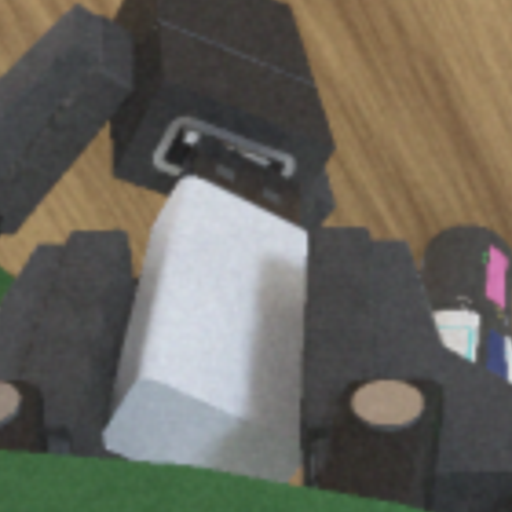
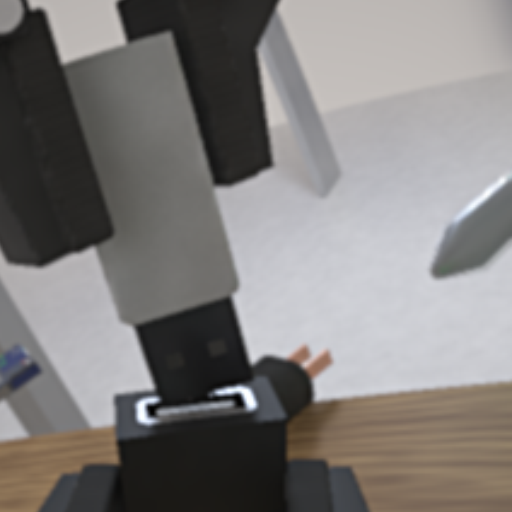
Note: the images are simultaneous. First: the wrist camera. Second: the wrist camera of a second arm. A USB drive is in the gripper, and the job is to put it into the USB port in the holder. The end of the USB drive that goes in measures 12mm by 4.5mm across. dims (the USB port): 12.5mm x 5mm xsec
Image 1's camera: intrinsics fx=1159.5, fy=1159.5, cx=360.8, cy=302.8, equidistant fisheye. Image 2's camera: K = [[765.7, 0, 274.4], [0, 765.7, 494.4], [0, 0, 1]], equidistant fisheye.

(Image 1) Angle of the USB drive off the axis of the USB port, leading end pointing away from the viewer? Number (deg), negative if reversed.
7
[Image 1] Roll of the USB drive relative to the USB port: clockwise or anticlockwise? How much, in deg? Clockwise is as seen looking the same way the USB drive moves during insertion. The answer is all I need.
clockwise, 1 degree
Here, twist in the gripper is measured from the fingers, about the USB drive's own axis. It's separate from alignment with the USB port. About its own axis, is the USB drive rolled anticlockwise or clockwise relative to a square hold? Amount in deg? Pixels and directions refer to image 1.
clockwise, 31 degrees
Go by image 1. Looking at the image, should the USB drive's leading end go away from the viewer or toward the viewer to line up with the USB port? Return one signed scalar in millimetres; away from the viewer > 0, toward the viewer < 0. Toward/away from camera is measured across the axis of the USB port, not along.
-0.6
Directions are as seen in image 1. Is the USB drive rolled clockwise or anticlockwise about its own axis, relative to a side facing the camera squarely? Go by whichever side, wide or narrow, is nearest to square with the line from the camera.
clockwise
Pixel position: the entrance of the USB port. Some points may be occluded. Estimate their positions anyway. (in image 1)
[224, 161]
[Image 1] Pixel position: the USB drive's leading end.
[241, 173]
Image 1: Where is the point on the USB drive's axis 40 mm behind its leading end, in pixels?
[206, 427]
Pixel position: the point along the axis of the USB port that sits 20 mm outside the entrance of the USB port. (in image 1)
[246, 281]
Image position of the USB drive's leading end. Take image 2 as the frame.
[206, 388]
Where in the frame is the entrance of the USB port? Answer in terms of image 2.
[195, 405]
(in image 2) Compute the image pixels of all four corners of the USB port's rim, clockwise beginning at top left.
[144, 403], [242, 391], [248, 407], [146, 420]
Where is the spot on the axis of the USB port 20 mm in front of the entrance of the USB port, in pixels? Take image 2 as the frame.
[183, 248]
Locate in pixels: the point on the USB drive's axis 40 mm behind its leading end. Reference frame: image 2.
[110, 70]
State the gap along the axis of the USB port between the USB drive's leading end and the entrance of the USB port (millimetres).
1.9 mm
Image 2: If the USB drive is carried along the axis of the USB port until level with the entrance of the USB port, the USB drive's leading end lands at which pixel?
[207, 402]
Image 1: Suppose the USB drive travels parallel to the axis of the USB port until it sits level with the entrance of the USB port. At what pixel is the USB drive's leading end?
[239, 163]
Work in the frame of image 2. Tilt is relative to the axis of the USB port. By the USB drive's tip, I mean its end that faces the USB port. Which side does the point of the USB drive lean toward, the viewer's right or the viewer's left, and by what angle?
The viewer's right, 12°
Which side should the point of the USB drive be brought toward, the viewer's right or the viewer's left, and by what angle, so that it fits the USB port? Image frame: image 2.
The viewer's left, 12°
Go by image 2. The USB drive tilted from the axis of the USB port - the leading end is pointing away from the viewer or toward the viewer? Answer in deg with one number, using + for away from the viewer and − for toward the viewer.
1
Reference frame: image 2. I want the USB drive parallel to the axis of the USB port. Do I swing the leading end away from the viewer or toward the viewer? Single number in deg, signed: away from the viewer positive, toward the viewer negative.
-1
